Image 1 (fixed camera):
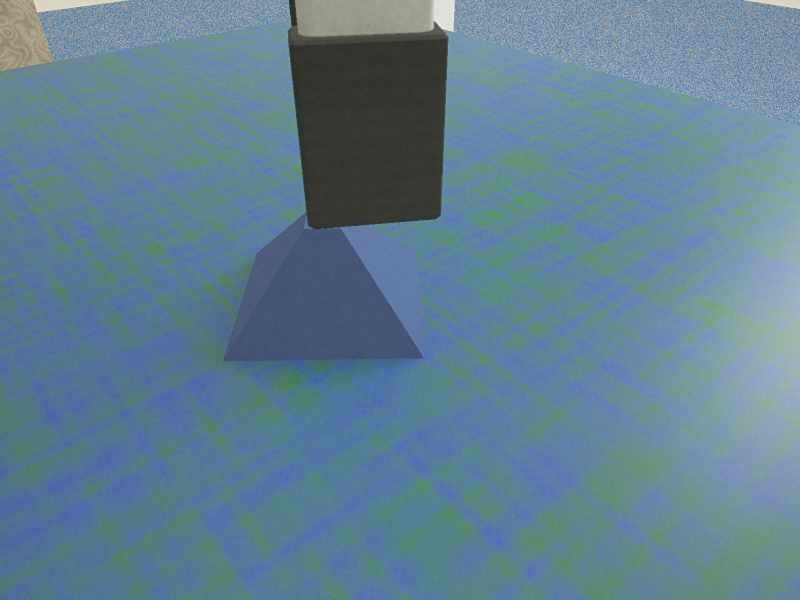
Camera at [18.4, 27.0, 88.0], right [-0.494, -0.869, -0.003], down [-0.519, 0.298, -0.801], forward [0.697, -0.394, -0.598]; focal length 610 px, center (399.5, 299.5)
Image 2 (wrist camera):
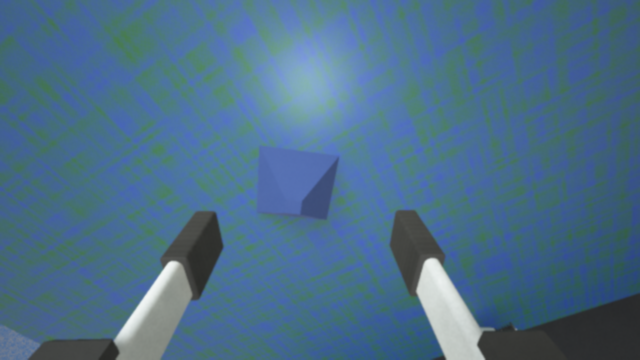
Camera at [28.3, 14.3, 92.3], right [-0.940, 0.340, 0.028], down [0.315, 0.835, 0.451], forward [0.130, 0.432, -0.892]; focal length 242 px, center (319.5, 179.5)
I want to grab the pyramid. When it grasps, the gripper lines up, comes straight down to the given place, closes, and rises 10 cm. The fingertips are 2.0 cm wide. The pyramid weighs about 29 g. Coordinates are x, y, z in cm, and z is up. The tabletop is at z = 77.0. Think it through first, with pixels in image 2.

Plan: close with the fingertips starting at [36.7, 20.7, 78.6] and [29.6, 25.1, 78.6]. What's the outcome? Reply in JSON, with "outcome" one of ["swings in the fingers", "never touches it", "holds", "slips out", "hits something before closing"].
Open fingertips: [228, 207] and [348, 226]
Their height above the table: 1.6 cm
Way in: clear.
The fingers overlap it by 1.0 cm from their tips.
They meet a corner or a slope.
That's too steep for friction to hold.
Answer: {"outcome": "slips out"}
